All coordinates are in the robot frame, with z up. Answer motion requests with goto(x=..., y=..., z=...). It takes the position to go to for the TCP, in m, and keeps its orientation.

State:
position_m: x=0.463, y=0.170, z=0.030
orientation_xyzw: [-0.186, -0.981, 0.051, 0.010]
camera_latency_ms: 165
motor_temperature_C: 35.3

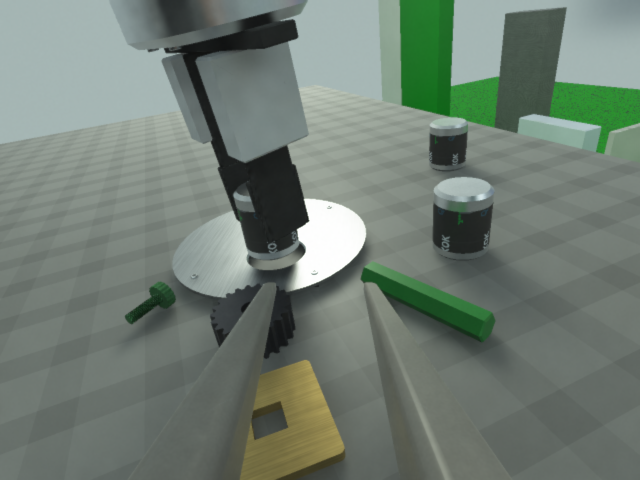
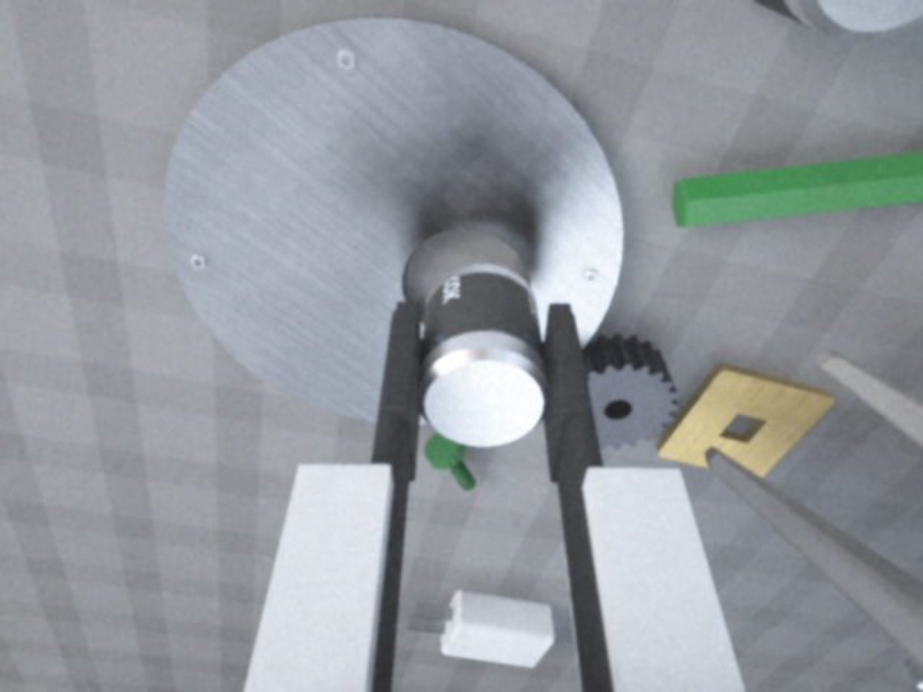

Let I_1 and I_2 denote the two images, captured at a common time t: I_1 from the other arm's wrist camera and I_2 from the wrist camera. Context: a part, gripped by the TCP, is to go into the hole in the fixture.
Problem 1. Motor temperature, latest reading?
35.3 C

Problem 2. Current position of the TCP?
x=0.463, y=0.170, z=0.030

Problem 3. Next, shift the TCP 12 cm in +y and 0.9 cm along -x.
goto(x=0.454, y=0.290, z=0.030)
